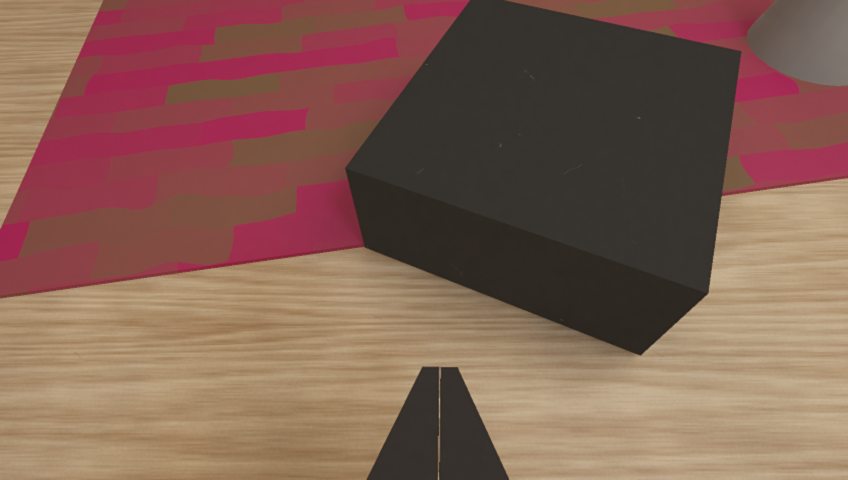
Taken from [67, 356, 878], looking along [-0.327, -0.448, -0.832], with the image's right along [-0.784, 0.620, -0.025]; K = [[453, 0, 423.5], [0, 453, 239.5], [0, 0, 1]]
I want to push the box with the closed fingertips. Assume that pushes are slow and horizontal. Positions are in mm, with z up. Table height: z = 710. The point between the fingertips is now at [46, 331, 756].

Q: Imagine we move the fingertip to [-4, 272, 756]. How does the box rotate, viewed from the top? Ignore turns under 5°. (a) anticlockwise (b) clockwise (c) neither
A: b
